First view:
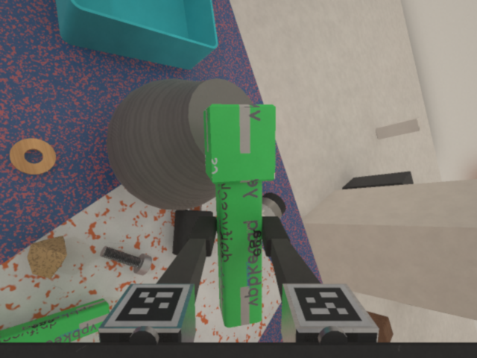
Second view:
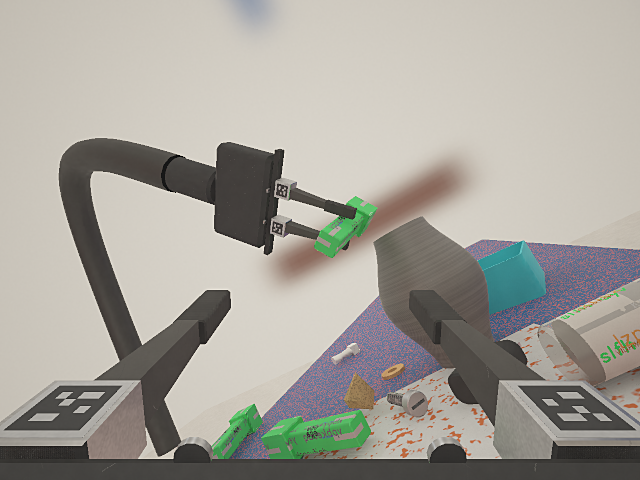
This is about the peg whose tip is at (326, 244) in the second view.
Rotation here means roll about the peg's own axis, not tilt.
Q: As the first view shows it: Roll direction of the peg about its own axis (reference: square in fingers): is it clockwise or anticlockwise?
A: anticlockwise

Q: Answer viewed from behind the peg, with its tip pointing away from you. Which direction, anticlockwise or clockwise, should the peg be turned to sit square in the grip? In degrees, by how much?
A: clockwise, 13.0°

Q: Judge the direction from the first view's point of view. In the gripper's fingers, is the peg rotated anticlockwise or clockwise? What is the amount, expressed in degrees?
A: anticlockwise, 13.0°

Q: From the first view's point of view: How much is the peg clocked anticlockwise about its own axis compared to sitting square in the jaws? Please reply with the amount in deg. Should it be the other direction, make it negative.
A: 13.0
